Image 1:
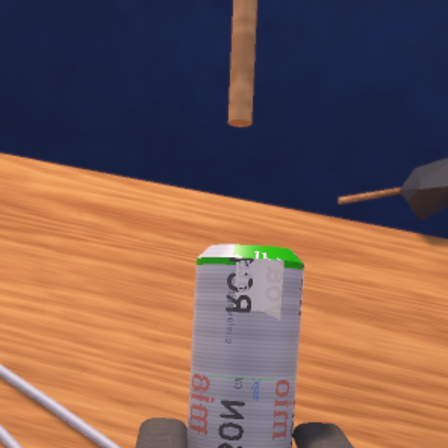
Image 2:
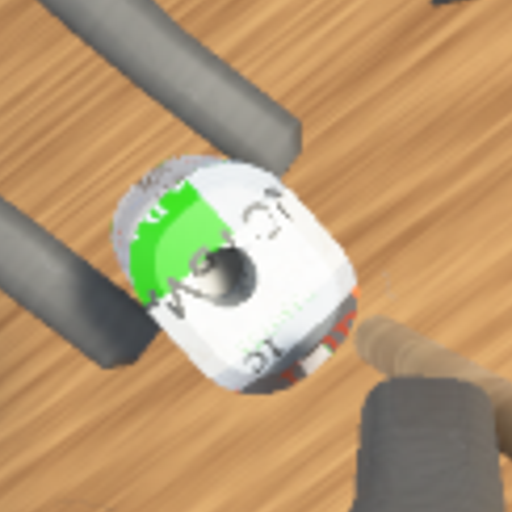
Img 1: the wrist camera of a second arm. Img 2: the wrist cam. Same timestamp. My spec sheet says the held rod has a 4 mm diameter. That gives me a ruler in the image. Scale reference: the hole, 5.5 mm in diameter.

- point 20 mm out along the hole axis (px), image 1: [266, 121]
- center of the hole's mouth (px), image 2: [227, 277]
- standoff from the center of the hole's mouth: 0.0220 m
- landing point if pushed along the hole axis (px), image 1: [232, 253]
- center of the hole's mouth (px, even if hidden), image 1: [258, 249]
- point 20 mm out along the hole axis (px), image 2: [252, 297]
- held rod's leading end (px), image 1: [240, 123]
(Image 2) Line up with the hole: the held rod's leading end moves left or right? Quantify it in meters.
left, 0.0098 m
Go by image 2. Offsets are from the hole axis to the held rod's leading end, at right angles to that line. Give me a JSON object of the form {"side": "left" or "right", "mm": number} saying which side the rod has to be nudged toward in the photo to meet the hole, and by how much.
{"side": "left", "mm": 9.8}
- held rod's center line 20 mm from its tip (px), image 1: [245, 3]
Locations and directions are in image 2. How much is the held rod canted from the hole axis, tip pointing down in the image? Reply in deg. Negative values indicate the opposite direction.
-1
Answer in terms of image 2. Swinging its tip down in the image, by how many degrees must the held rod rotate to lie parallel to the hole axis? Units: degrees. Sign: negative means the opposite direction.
1
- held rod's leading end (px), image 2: [378, 340]
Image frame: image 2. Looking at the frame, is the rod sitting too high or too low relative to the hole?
Too low
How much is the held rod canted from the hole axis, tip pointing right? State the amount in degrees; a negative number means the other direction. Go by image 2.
-2
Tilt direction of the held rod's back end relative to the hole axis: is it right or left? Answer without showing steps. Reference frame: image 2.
right
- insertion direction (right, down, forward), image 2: [-0.19, -0.05, 0.98]
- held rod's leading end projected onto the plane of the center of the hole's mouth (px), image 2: [336, 313]
